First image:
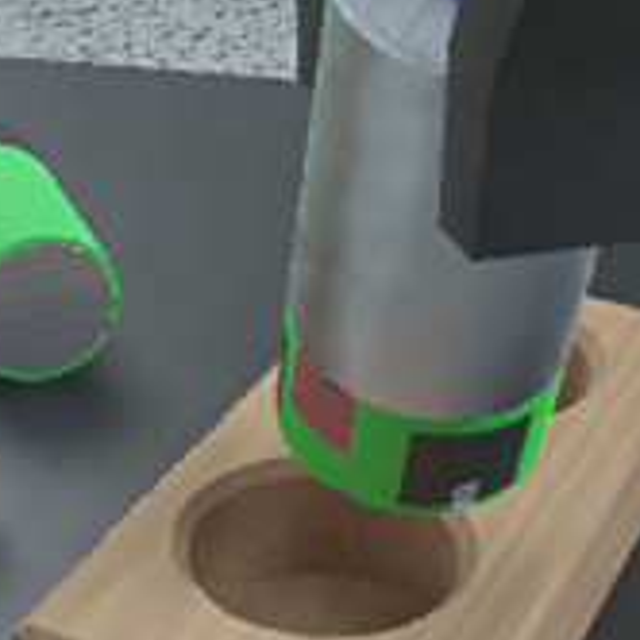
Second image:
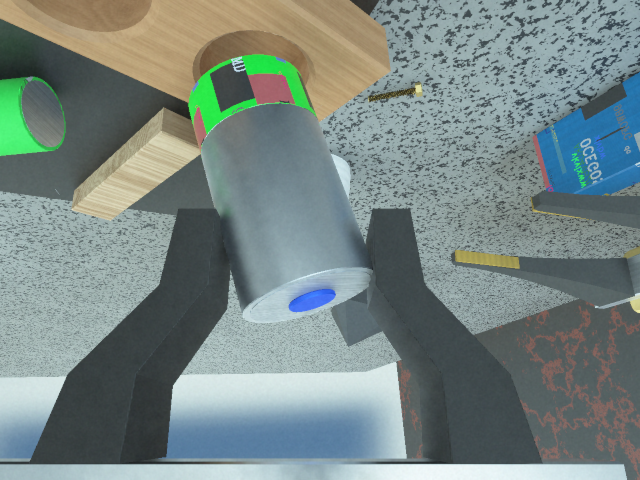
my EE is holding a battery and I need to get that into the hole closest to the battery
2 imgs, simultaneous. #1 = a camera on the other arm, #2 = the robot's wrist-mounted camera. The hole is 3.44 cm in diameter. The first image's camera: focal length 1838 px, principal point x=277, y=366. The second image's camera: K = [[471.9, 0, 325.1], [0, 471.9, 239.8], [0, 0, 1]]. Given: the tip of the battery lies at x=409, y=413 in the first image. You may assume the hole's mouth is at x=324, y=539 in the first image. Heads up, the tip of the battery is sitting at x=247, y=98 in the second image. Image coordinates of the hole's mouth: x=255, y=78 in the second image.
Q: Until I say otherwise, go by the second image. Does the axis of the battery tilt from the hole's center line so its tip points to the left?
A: yes
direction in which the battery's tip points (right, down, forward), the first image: [-0.09, 0.71, 0.70]
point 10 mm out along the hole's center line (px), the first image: x=327, y=473
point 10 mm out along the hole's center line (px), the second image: x=255, y=103
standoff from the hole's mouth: 16.6 mm
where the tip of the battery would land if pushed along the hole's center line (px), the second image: x=248, y=53
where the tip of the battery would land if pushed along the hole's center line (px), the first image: x=401, y=524
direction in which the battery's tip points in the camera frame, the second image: [-0.31, -0.88, 0.36]
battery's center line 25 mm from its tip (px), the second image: x=271, y=172
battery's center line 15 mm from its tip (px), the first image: x=427, y=324

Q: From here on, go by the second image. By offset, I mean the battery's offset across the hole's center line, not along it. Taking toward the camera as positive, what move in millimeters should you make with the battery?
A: -10.2 mm

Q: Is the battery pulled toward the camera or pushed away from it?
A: pulled

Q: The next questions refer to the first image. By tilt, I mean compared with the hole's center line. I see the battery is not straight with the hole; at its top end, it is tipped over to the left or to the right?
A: It is tipped to the right.
